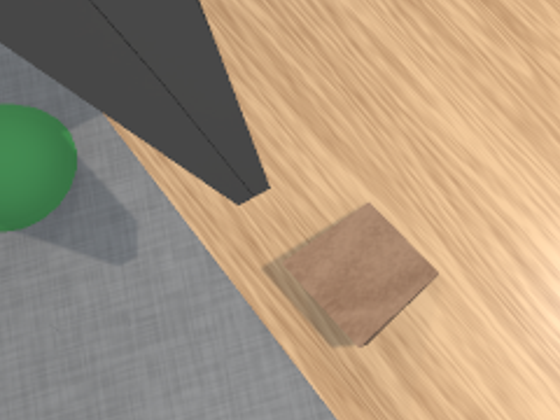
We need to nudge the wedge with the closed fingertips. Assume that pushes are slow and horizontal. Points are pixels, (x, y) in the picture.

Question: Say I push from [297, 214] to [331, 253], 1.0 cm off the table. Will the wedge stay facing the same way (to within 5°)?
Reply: Yes
